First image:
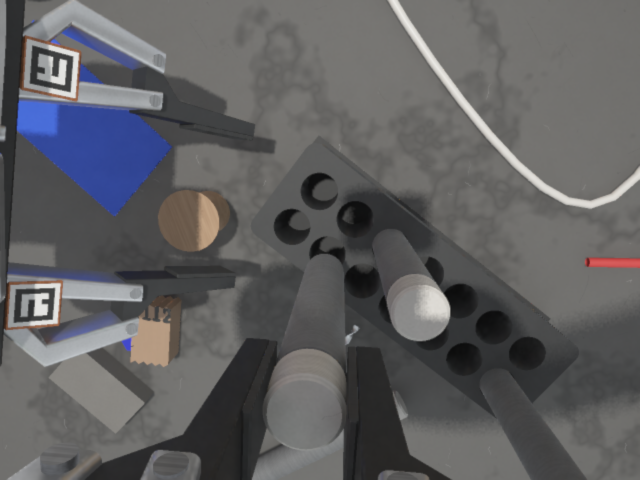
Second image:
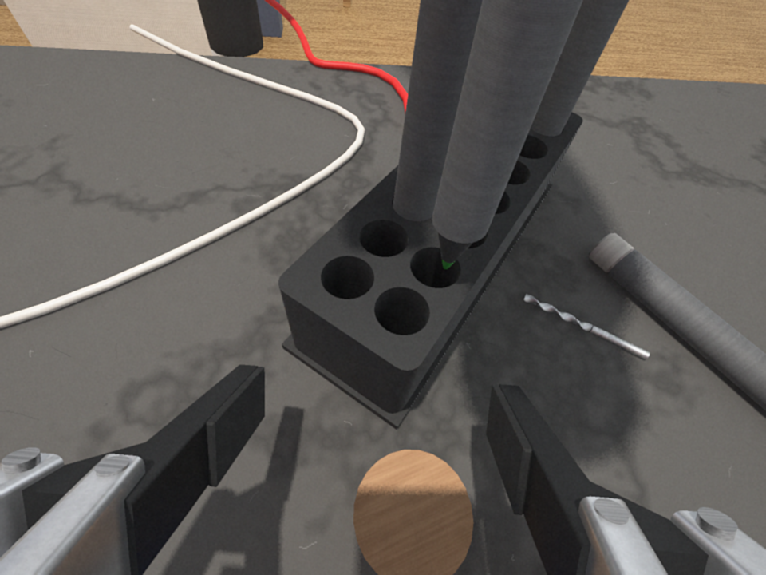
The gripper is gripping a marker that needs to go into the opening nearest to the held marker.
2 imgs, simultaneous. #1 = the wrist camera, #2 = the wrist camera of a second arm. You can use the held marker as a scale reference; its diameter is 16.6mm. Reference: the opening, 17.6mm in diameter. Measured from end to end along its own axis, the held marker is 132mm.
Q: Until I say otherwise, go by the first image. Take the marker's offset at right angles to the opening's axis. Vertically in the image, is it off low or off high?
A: Low
